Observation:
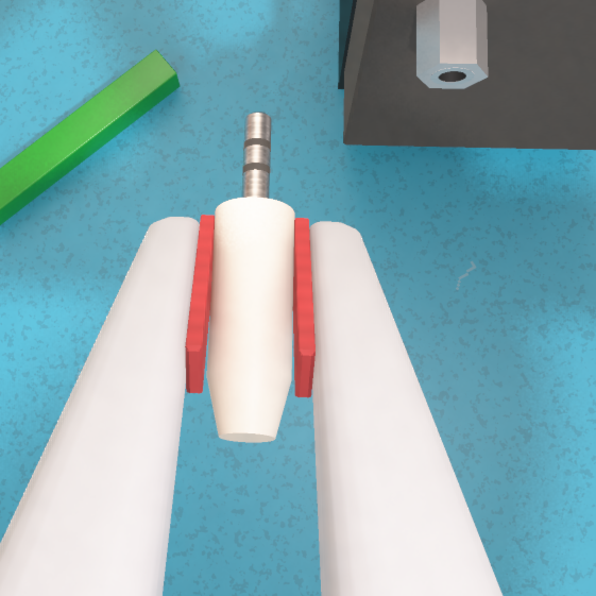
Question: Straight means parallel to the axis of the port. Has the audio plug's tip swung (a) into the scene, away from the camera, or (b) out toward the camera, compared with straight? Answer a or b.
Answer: a
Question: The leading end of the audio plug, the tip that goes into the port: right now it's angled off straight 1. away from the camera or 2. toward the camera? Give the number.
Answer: 1
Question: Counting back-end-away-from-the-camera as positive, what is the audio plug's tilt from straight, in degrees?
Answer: -8 degrees
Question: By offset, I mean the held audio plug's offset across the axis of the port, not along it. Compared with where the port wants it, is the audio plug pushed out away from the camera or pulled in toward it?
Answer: Pulled in
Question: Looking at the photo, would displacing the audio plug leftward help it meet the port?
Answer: No
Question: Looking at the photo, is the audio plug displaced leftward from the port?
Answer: Yes
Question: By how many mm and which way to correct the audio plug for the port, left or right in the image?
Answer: 25.6 mm right
